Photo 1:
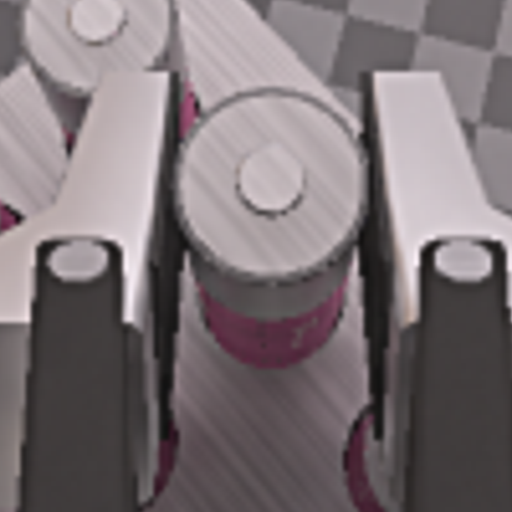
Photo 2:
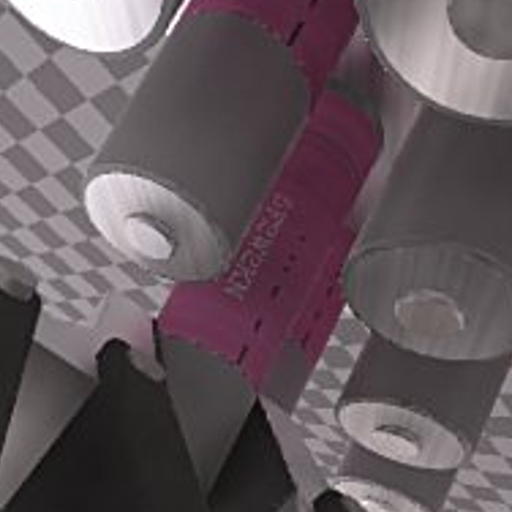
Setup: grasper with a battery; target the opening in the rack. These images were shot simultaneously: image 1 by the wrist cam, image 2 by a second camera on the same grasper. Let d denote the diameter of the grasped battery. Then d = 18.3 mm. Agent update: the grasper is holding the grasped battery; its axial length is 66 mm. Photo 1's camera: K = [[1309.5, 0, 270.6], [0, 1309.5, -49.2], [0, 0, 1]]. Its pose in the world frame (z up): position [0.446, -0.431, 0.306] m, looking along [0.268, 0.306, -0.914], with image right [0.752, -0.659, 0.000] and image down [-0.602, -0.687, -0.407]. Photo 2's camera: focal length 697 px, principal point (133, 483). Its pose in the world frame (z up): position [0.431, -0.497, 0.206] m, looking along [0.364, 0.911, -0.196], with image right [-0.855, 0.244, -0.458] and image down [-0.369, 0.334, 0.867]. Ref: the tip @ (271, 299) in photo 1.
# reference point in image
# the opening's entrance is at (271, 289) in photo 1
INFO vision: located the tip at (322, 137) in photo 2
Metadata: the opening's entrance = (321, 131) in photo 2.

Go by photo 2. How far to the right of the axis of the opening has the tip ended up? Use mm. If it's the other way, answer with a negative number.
0.6
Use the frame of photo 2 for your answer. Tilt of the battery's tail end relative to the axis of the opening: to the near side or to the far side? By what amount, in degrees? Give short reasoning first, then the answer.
If it were straight, the battery would be seen about 49° from end-on
It's seen about 49° from end-on
Its tail end leans 49 - 49 = 0°
Final answer: 0°
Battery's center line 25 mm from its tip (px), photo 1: (271, 265)
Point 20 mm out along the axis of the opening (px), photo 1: (271, 262)
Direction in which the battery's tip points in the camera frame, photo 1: [0.00, 0.41, 0.91]
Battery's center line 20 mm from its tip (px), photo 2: (268, 238)
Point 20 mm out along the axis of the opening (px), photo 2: (268, 230)
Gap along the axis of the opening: 2.3 mm
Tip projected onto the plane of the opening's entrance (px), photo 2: (328, 126)
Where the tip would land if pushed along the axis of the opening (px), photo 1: (271, 302)
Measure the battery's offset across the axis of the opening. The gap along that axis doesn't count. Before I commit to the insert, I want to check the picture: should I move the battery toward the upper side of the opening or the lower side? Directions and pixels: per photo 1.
Move it toward the upper side in the picture.
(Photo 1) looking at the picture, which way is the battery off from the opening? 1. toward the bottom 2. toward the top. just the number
1
